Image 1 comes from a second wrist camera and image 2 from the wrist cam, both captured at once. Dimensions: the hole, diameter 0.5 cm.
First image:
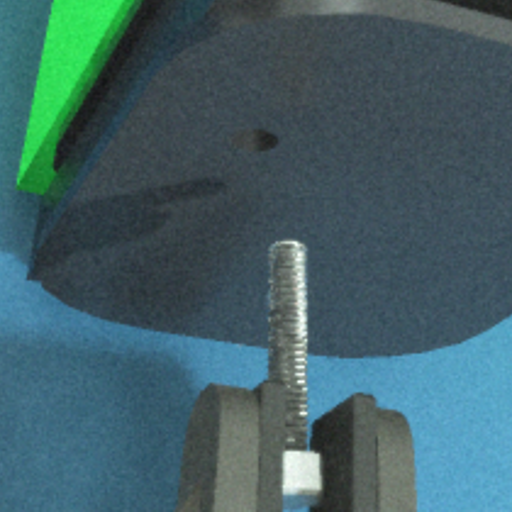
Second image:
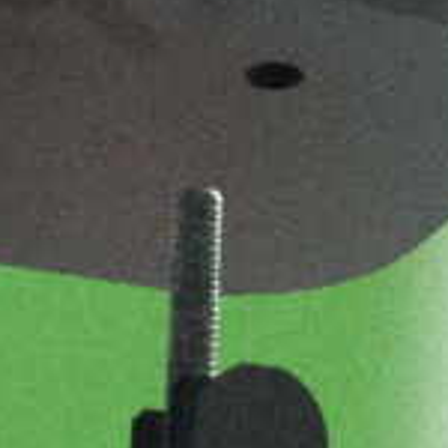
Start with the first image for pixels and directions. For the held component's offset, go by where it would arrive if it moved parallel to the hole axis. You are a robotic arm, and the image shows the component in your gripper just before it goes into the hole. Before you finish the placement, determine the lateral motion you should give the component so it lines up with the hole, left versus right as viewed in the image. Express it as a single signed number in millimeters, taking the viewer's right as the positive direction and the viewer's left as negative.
-3.9 mm

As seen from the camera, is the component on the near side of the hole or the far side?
far

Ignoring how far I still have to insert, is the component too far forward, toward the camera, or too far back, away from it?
It's too far back.

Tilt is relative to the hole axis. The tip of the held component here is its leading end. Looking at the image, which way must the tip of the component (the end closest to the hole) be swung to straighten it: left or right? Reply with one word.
right

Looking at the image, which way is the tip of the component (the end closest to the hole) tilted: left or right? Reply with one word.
left
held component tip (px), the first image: (286, 247)
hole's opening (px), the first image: (254, 140)
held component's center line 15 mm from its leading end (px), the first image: (287, 401)
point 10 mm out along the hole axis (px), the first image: (248, 233)
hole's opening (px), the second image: (274, 76)
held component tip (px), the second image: (198, 195)
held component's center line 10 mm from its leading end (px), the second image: (193, 321)
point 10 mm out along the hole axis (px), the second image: (272, 190)
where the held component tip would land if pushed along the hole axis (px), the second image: (202, 96)
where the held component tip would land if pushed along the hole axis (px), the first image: (290, 168)

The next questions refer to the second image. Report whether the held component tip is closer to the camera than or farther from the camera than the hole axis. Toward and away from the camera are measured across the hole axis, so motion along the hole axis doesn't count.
farther

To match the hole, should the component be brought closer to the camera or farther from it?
Closer

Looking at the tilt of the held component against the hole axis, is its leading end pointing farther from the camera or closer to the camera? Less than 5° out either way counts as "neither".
neither
